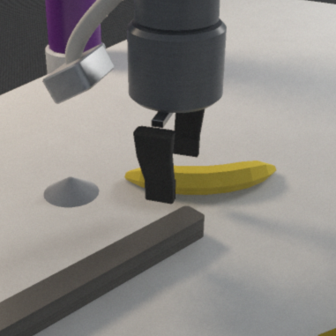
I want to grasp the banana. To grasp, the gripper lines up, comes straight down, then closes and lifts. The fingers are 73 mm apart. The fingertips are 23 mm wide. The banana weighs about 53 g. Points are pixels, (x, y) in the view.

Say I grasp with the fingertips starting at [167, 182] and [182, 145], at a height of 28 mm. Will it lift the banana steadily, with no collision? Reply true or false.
false
